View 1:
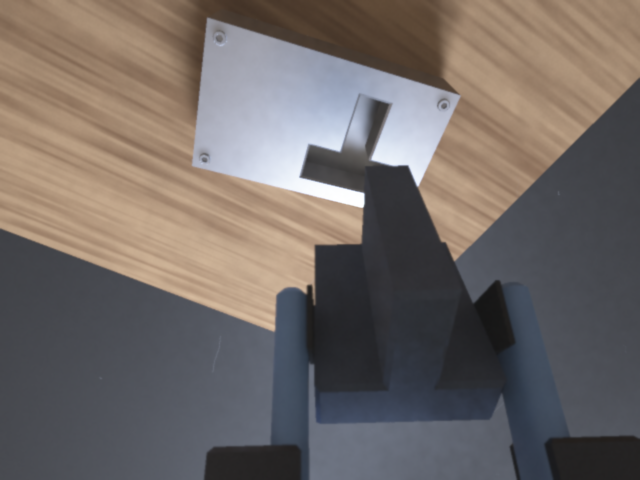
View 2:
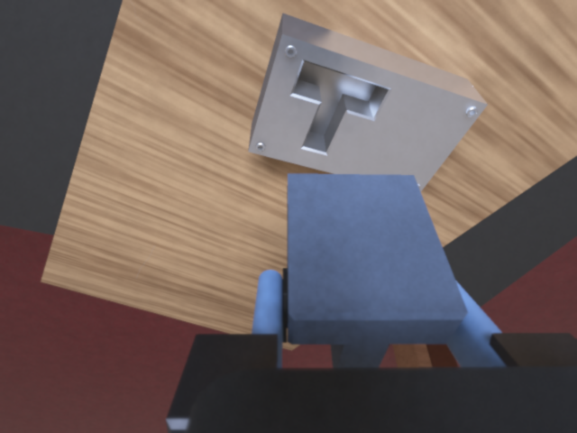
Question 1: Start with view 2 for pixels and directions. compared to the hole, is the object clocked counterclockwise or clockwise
counterclockwise
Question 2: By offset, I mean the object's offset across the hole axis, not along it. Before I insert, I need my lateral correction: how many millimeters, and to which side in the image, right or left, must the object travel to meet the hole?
1 mm, right
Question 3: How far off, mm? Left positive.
1 mm
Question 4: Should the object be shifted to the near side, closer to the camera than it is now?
Yes
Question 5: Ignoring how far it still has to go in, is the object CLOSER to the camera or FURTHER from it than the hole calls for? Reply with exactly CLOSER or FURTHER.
FURTHER
